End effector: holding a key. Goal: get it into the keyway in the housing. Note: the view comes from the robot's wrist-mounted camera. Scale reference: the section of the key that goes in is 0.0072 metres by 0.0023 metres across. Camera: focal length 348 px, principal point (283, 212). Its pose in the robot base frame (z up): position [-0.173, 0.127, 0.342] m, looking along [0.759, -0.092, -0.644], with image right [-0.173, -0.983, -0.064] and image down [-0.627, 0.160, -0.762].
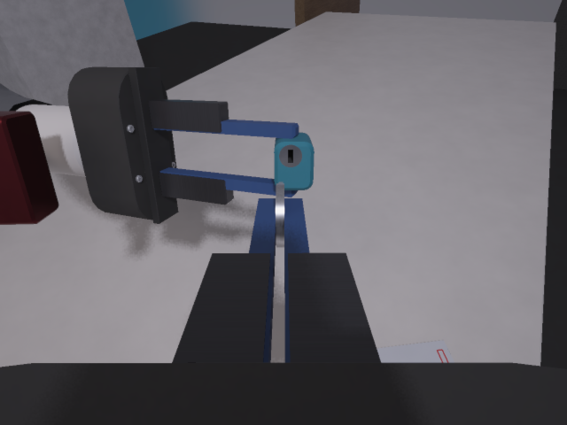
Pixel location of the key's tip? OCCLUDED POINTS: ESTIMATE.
(281, 184)
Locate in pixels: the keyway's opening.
(290, 156)
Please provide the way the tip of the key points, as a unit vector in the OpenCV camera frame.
[0.00, -0.39, 0.92]
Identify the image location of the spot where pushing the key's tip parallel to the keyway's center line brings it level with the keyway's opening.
(281, 172)
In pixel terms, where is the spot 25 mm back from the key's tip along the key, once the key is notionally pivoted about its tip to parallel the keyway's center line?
(280, 201)
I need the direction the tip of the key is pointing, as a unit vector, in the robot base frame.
[0.94, -0.15, -0.29]
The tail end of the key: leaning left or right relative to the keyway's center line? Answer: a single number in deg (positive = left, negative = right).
0
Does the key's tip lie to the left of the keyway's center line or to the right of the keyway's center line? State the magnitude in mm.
5.6 mm left
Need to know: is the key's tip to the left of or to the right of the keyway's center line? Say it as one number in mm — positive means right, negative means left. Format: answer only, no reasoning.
-5.6
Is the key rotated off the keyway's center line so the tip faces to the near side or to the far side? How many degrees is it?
0°
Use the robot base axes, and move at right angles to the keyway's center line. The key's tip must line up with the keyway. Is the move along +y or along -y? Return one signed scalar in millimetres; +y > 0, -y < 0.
-6.4
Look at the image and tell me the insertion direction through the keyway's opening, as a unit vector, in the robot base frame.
[0.94, -0.15, -0.29]
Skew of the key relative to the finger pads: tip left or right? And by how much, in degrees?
0°
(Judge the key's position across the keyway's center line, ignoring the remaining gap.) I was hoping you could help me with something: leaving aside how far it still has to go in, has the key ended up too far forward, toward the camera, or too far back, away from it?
back
